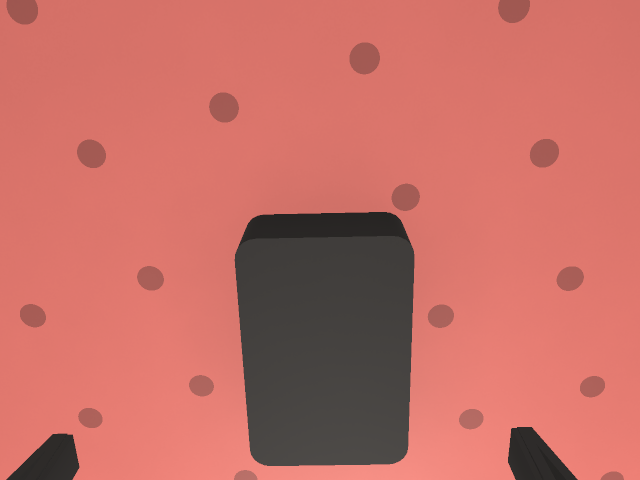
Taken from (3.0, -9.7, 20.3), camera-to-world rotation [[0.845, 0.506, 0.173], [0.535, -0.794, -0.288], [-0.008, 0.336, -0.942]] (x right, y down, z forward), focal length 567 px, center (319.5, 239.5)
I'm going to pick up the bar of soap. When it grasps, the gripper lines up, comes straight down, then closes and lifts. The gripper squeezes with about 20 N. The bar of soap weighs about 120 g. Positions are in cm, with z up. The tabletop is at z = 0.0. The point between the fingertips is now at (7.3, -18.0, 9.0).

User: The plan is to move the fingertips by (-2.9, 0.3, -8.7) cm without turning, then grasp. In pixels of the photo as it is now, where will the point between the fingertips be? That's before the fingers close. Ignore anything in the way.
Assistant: (241, 250)

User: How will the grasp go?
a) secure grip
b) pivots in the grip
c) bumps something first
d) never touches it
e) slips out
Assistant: c

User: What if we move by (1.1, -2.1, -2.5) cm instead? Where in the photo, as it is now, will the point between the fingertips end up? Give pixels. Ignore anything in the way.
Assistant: (290, 454)

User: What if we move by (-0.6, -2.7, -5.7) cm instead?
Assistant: (245, 381)

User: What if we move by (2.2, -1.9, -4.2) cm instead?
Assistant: (325, 429)

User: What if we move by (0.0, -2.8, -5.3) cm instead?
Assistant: (257, 399)
